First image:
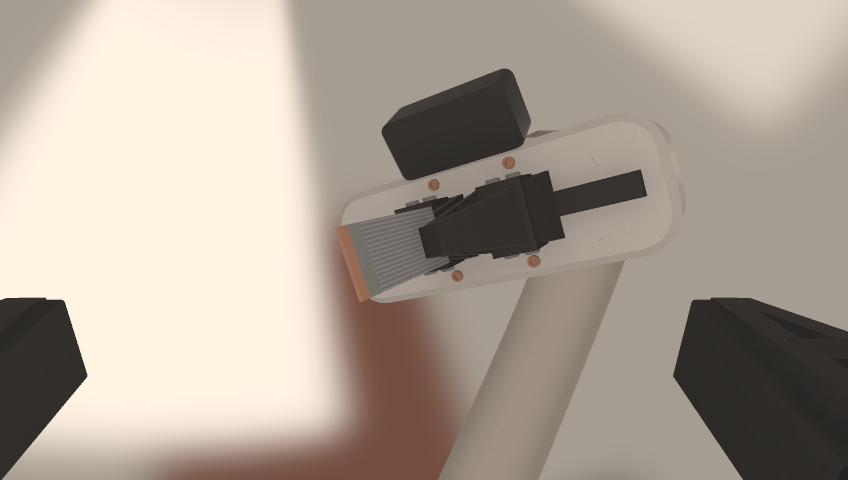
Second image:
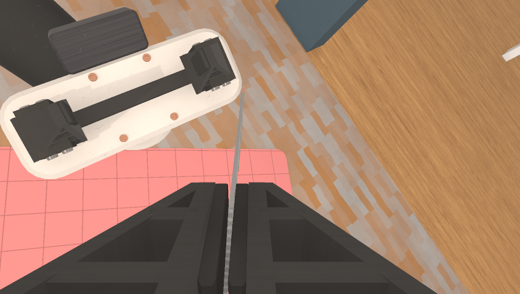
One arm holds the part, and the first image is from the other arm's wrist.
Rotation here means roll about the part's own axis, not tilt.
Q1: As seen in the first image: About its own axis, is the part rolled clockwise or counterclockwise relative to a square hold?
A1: Counterclockwise
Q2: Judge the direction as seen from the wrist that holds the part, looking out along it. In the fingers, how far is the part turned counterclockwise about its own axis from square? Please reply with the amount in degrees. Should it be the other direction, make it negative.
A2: -4.6
